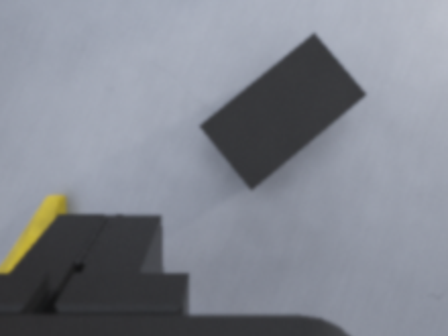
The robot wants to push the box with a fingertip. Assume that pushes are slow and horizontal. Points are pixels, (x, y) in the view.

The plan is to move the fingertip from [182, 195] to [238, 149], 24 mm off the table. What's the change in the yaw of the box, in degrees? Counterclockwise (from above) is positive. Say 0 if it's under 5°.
0
